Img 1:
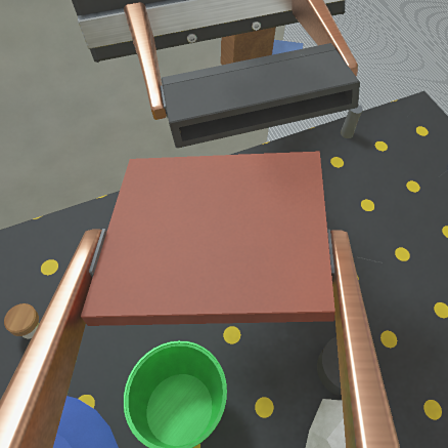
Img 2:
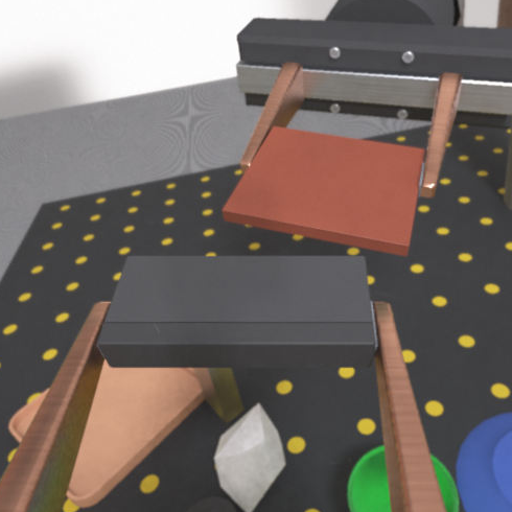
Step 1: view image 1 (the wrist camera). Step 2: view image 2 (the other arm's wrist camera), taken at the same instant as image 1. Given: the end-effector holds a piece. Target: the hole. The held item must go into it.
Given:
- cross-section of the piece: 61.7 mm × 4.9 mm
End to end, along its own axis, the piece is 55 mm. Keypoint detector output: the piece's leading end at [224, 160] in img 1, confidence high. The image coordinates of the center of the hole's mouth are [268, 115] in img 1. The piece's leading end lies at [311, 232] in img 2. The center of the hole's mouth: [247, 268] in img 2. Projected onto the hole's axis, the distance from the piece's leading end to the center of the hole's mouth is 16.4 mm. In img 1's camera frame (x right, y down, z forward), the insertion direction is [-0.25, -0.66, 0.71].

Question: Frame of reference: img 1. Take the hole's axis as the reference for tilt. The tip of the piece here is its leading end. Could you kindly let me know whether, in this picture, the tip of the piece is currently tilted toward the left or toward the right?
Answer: The tip is tilted toward the right.

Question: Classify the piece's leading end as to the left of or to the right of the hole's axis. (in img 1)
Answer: Left

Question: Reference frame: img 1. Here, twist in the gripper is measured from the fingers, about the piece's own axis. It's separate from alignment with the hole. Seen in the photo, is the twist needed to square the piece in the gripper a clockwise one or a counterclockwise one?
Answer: It's a clockwise twist.

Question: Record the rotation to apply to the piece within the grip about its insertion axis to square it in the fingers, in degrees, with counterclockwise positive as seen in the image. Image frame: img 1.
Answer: -3°
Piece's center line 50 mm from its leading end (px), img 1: [209, 300]
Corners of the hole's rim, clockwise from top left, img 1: [178, 127], [352, 89], [351, 103], [182, 141]
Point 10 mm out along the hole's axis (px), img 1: [276, 132]
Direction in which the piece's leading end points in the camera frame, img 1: [0.01, -0.71, 0.71]
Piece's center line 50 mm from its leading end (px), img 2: [344, 148]
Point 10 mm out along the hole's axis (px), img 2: [250, 244]
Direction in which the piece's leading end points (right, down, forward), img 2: [-0.27, 0.66, -0.70]
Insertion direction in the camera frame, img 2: [0.00, 0.70, -0.71]
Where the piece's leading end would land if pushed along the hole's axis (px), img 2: [312, 271]
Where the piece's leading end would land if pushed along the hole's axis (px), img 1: [215, 129]
